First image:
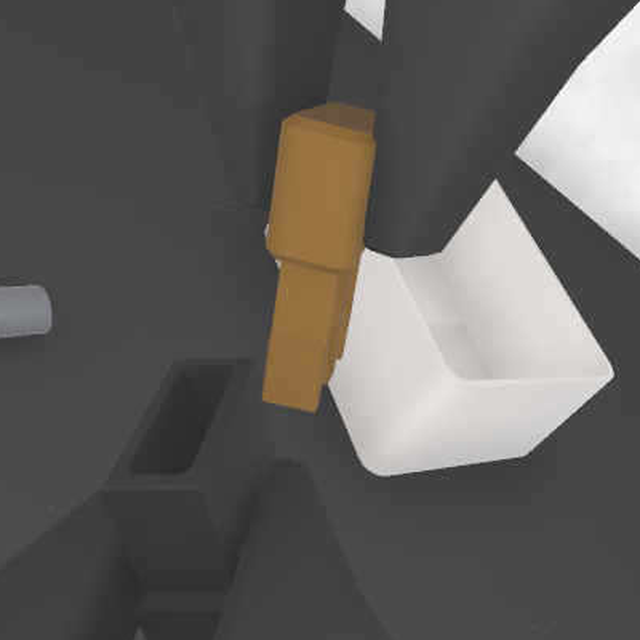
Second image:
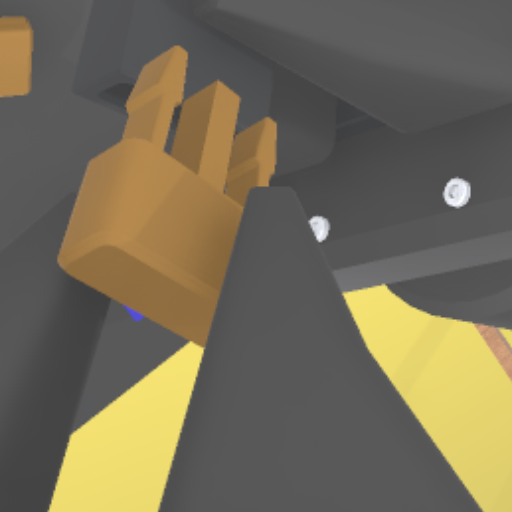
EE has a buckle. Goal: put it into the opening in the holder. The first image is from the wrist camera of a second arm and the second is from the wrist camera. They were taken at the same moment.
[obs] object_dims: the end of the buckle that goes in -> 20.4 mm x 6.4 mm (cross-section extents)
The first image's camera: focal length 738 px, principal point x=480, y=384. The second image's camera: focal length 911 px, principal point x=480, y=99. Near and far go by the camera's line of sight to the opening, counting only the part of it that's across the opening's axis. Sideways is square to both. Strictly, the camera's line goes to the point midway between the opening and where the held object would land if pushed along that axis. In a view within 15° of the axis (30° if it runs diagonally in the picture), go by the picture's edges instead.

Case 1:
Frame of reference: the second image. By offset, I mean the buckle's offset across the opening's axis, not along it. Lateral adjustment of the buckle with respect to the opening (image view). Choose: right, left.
Left
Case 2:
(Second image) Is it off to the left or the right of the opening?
right
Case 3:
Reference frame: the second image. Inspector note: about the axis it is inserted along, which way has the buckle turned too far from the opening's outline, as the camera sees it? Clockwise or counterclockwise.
clockwise
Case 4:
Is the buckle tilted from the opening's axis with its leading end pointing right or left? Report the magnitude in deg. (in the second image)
2 deg right
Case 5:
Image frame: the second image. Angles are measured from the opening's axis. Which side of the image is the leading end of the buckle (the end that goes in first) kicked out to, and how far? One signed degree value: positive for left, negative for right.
-2°
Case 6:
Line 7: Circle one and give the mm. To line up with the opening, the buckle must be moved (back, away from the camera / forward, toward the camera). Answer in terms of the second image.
Back, away from the camera, 14.7 mm
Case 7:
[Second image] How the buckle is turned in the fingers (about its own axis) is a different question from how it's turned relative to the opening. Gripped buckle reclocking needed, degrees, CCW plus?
-32°
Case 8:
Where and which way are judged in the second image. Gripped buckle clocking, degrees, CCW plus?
+32°
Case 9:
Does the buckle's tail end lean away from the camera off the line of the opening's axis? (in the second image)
no
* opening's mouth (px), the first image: x=185, y=415
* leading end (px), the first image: x=305, y=375
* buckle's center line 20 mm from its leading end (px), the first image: x=330, y=223
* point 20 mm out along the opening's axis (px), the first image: x=139, y=273
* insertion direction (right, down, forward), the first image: [0.01, 0.80, 0.60]
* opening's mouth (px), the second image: x=172, y=116
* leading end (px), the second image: x=212, y=96
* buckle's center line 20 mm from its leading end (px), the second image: x=187, y=214
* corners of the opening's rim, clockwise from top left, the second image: x=92, y=95, x=124, y=81, x=245, y=135, x=214, y=147
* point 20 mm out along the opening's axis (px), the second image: x=148, y=248
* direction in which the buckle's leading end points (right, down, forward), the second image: [-0.06, -0.69, 0.72]
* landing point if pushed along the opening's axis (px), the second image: x=215, y=77
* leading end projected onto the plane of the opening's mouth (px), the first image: x=309, y=393
